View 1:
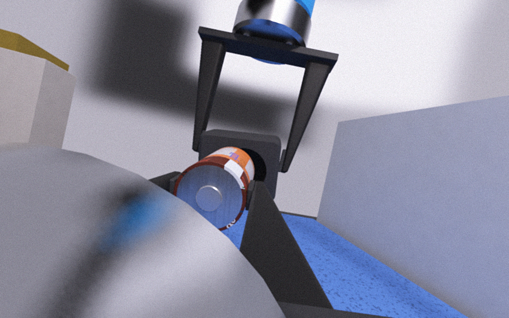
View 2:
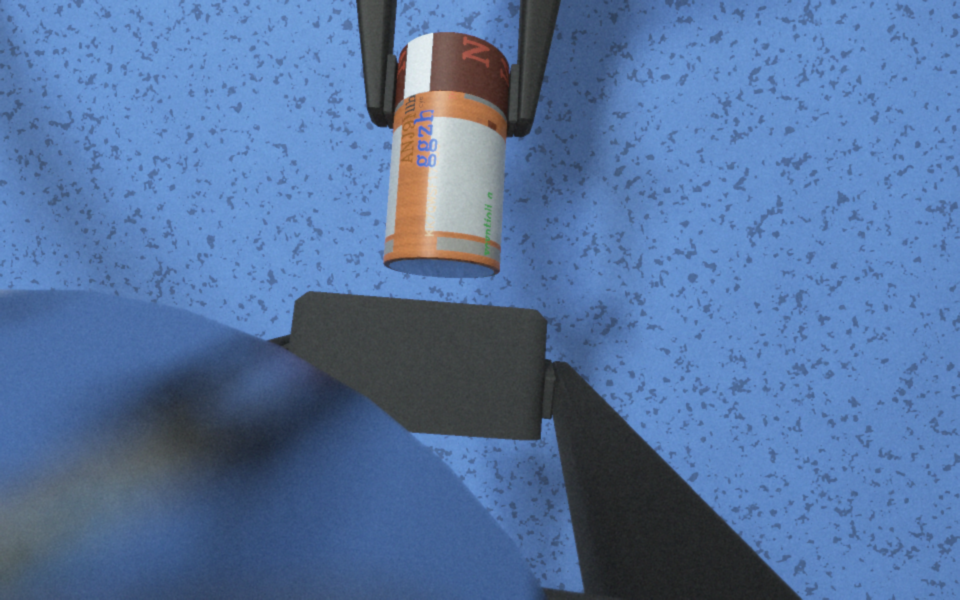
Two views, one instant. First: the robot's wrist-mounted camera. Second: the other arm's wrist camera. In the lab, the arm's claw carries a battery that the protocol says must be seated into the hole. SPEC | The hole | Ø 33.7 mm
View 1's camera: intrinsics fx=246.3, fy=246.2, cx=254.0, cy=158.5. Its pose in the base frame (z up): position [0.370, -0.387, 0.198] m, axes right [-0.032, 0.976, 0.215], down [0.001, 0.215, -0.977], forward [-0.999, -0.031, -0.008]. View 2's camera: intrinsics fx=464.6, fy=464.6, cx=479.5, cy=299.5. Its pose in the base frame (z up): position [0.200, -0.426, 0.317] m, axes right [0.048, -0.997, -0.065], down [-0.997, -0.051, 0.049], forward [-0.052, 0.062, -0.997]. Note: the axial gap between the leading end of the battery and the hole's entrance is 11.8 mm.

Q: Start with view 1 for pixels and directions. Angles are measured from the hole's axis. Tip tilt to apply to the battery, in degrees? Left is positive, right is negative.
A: -1.6°
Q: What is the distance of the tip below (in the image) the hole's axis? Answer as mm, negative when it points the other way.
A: -2.8
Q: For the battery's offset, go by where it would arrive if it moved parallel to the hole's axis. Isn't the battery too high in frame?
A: Yes
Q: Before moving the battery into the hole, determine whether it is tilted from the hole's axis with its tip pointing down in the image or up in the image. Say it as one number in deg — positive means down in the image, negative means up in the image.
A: 1.7
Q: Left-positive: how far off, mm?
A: 7.5 mm
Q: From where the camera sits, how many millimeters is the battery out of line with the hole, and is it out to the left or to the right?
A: 7.5 mm, to the left
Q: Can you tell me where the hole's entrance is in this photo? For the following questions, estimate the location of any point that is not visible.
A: (243, 170)
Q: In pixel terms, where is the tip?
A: (230, 170)
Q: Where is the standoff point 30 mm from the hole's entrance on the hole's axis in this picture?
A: (237, 181)
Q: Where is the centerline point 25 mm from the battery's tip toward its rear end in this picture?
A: (223, 179)
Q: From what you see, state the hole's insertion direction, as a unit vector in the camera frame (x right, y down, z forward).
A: [0.09, -0.18, 0.98]
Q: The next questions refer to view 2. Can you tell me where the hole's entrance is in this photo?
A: (411, 309)
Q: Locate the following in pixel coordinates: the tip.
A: (442, 269)
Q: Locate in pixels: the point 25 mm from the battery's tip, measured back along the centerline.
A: (447, 184)
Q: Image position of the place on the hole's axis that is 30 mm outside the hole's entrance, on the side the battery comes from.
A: (421, 208)
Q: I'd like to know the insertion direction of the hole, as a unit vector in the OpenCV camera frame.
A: [-0.08, 0.99, -0.14]
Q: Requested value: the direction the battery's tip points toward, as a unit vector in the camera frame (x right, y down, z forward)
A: [-0.05, 0.99, -0.10]
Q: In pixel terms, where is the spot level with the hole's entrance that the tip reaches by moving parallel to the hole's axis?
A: (438, 310)
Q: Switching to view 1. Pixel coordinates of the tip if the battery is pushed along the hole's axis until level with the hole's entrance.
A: (233, 166)
